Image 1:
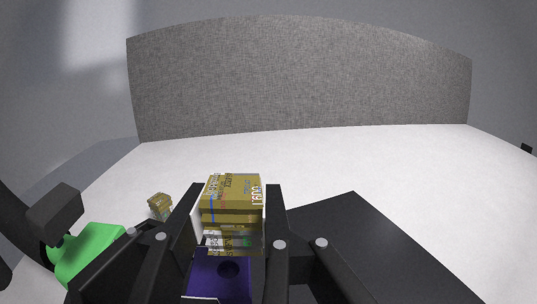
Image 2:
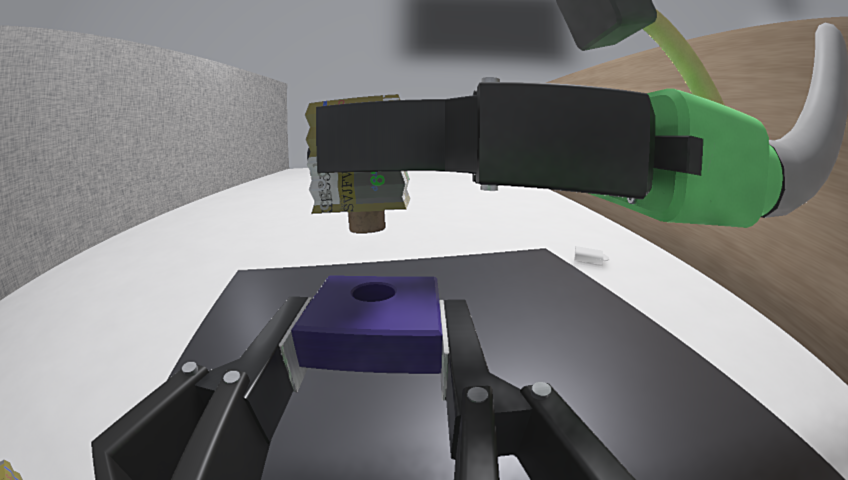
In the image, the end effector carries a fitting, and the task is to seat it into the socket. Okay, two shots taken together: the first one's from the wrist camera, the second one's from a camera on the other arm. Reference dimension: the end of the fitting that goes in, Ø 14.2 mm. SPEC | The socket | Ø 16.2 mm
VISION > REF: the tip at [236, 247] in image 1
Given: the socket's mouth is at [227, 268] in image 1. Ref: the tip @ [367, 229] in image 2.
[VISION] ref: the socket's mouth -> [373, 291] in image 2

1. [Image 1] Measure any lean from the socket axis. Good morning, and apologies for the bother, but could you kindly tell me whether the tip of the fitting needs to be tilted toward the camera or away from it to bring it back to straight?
Away
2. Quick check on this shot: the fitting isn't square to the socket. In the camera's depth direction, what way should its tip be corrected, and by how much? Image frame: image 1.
Away from the camera, 2°
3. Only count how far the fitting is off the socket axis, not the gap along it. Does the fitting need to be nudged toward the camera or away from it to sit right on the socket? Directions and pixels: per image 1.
Toward it
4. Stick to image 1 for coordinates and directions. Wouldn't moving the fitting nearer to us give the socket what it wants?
Yes
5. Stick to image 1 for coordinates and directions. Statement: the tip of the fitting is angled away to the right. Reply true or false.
false
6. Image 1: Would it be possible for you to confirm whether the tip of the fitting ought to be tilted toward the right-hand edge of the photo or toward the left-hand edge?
It ought to be tilted toward the right-hand edge.
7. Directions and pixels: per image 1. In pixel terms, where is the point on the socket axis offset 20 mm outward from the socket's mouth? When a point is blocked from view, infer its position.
[224, 251]
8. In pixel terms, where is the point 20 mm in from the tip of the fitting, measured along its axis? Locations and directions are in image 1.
[235, 224]
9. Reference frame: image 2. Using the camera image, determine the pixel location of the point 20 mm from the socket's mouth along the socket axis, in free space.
[370, 239]
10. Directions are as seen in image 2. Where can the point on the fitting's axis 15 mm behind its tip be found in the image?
[364, 190]
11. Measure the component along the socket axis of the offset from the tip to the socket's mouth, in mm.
21.4
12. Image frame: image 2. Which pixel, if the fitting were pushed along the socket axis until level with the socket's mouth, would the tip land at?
[370, 282]
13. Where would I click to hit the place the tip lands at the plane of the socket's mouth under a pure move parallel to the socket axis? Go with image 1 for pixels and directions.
[239, 266]
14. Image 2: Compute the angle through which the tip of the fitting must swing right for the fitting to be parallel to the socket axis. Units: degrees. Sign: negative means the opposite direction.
-2
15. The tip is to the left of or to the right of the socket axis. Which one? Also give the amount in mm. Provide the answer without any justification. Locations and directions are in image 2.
1.0 mm left
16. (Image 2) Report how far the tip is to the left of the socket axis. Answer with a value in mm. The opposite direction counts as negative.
1.0
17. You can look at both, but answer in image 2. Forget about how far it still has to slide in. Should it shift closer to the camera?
Yes
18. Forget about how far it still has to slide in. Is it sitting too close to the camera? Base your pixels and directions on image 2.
No
